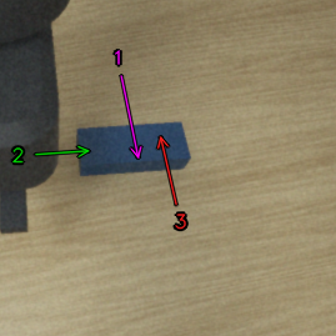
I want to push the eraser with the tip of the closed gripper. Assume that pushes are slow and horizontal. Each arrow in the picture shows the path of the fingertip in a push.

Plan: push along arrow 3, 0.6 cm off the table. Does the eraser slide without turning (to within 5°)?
No.
